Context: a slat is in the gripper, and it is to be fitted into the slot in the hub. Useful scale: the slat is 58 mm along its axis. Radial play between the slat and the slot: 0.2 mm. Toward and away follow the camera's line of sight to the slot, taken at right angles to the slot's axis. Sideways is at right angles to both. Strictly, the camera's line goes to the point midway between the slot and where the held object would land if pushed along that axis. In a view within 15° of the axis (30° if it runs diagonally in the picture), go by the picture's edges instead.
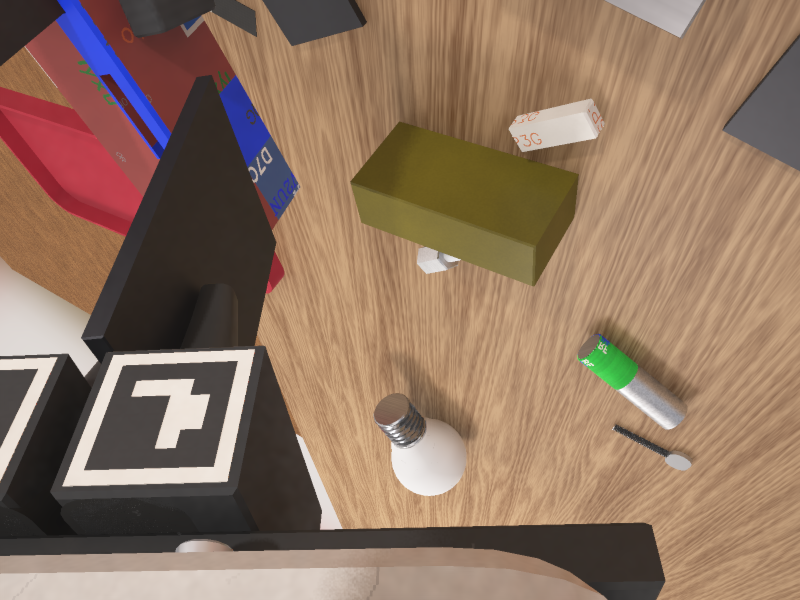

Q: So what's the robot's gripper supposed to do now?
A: Tilt the slat's back end 11° left and 19° farther from the camera, pivoting on its leading end. Turn it 11° counterclockwise, as seen from its back end. Shift the slat 12.5 mm left and 18.3 mm farther from the camera. Then slide it straight in.

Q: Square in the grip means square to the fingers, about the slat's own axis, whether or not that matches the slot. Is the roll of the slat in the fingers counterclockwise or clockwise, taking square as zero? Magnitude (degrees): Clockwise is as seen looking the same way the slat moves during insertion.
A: Counterclockwise, 5°
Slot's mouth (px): (163, 156)
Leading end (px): (240, 167)
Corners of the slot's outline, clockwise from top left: (99, 75), (109, 73), (217, 223), (207, 224)
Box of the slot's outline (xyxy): [99, 73, 217, 224]
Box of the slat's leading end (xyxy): [196, 74, 276, 243]
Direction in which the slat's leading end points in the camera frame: [0.02, -0.72, 0.69]
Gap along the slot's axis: 3.2 mm
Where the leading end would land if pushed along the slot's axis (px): (248, 156)
